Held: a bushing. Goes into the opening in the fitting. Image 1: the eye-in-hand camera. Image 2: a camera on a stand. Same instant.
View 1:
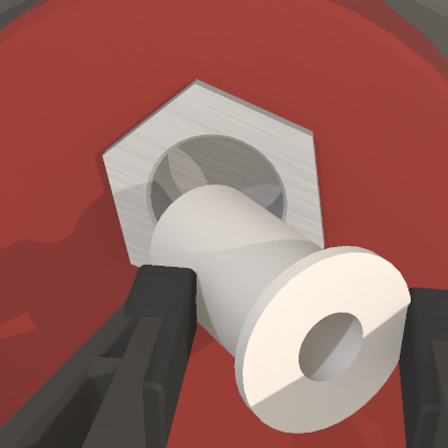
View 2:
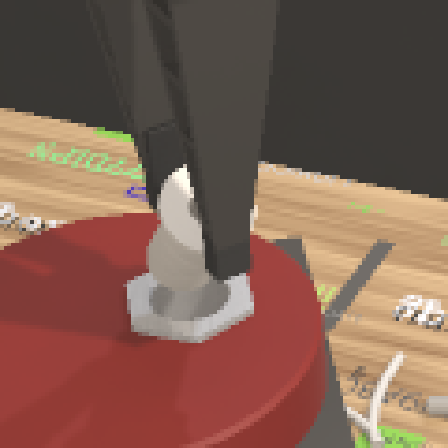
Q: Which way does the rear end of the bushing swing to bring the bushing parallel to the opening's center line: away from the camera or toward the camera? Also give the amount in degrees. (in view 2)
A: 31.8° away
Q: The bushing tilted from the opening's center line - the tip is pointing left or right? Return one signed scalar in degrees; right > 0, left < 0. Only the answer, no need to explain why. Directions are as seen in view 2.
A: -14.8
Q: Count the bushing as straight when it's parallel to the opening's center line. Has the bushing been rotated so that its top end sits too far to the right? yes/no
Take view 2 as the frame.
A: yes
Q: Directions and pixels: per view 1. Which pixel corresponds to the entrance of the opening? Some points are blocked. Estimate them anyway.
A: (216, 203)
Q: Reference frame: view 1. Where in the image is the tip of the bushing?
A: (207, 244)
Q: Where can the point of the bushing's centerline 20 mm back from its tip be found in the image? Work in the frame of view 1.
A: (274, 300)
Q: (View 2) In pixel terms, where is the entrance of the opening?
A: (189, 295)
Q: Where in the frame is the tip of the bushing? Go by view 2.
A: (180, 259)
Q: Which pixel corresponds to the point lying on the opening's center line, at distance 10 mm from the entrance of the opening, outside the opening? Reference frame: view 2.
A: (185, 265)
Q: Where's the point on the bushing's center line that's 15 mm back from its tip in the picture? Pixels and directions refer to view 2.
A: (192, 237)
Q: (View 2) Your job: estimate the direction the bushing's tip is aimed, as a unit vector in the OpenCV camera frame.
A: [-0.21, 0.44, 0.87]
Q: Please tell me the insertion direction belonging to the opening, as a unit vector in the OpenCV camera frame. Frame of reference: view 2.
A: [0.10, 0.83, 0.54]
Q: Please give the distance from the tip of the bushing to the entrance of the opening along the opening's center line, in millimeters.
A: 12.5
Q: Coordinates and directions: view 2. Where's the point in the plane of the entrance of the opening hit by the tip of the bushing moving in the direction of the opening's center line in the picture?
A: (185, 296)
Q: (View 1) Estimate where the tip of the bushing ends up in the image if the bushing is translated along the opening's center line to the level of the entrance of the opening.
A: (217, 209)
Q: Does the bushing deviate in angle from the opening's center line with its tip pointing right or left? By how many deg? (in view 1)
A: 32.6° left
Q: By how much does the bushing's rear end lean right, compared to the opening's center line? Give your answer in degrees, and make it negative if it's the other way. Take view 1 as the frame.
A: 32.6
